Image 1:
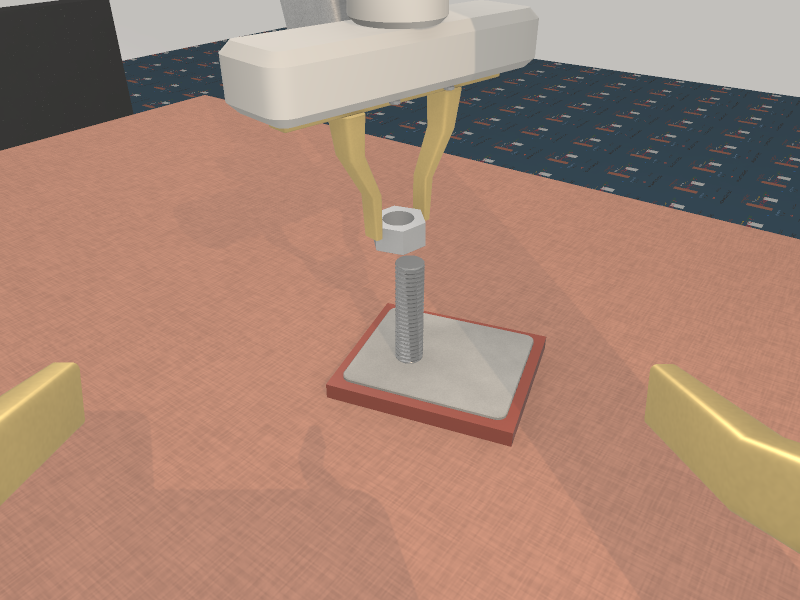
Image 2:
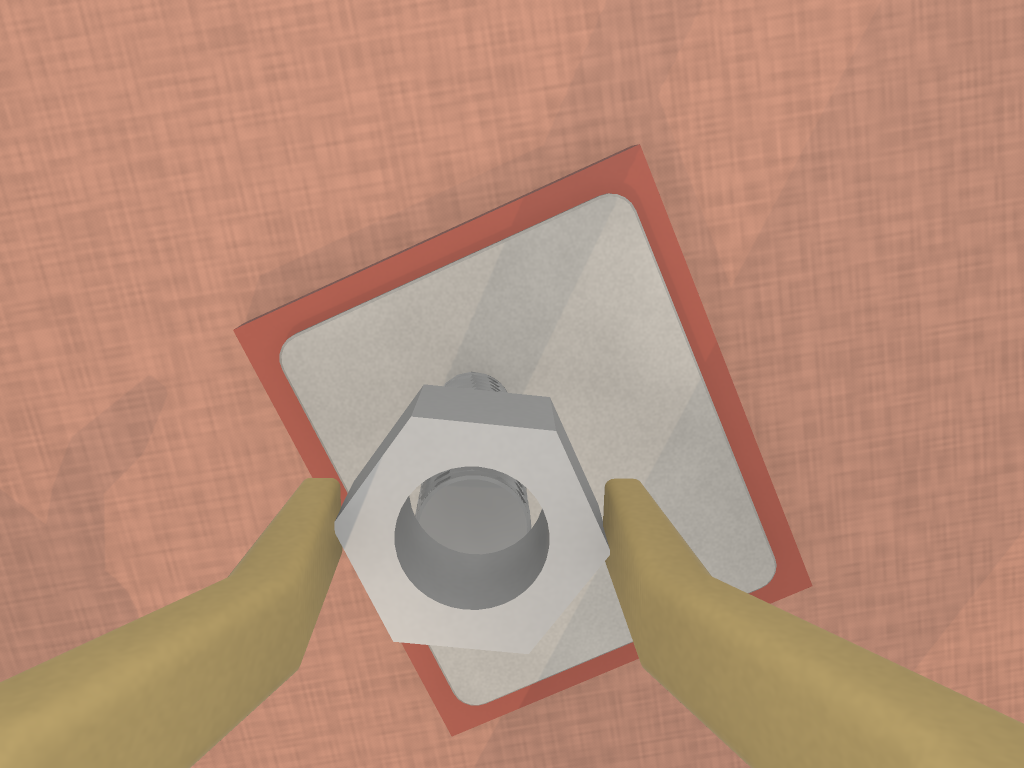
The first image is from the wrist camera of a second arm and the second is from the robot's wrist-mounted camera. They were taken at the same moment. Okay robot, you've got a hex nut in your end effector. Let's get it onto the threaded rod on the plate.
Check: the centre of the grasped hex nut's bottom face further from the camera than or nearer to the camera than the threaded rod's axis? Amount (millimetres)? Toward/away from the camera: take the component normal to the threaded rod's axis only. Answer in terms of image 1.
7 mm further
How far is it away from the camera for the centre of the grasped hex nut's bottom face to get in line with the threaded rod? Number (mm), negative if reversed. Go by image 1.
-7
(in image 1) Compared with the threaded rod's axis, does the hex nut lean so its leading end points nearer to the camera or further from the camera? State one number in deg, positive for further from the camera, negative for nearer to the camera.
+2
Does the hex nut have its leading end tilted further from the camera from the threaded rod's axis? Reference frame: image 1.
Yes
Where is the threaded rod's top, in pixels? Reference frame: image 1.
(409, 261)
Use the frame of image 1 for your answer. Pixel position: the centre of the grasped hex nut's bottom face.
(398, 241)
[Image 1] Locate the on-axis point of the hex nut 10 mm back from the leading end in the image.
(398, 224)
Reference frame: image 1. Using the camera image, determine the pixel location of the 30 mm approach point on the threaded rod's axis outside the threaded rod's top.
(410, 209)
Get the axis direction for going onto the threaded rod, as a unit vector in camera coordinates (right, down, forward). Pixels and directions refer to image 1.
[0.00, 0.85, 0.52]
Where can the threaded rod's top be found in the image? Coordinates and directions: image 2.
(472, 530)
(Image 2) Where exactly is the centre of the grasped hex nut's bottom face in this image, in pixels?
(476, 492)
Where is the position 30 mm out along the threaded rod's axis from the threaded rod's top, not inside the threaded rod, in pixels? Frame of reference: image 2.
(471, 654)
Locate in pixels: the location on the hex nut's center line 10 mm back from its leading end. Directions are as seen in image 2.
(473, 525)
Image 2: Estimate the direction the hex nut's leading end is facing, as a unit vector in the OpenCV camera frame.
[0.00, -0.24, 0.97]
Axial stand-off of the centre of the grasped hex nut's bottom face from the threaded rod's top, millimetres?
9 mm
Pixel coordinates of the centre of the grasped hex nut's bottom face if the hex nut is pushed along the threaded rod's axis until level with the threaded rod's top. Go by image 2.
(476, 468)
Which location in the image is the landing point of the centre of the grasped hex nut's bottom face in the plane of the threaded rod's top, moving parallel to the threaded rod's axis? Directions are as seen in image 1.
(399, 255)
